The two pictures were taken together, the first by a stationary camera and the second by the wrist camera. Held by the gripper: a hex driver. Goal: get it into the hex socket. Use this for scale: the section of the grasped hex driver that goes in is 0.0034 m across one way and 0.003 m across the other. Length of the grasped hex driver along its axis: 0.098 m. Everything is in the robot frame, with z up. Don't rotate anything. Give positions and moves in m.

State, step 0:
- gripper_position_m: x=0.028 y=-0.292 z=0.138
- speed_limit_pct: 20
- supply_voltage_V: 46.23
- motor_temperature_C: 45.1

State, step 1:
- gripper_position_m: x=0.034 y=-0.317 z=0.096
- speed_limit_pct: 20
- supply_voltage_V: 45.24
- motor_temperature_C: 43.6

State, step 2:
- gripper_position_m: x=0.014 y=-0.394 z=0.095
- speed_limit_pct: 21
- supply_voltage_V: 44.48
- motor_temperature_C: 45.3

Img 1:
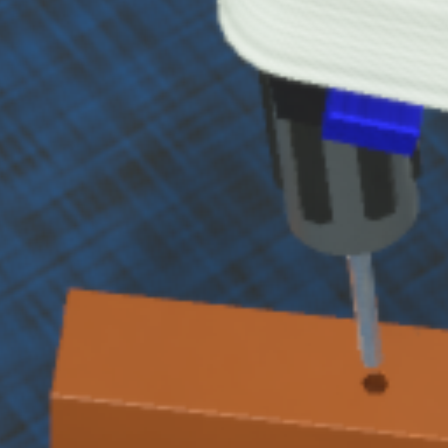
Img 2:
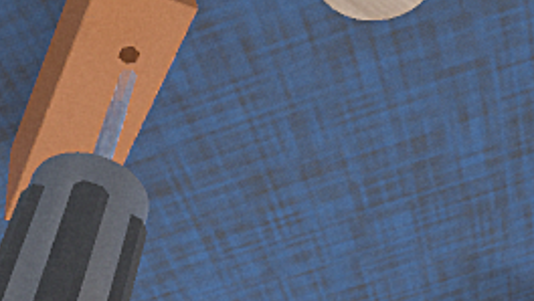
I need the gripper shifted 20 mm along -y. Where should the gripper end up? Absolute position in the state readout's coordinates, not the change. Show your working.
Now at x=0.014 y=-0.394 z=0.095
Move by x=0.000 y=-0.020 z=0.000
x: 0.014 + 0.000 = 0.014
y: -0.394 - 0.020 = -0.414
z: 0.095 + 0.000 = 0.095
Final answer: x=0.014 y=-0.414 z=0.095
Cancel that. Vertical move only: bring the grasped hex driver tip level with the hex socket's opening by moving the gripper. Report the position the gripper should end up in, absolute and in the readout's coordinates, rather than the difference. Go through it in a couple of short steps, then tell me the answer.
Now at x=0.014 y=-0.394 z=0.095
Move by x=0.000 y=0.000 z=-0.006
x: 0.014 + 0.000 = 0.014
y: -0.394 + 0.000 = -0.394
z: 0.095 - 0.006 = 0.089
Final answer: x=0.014 y=-0.394 z=0.089
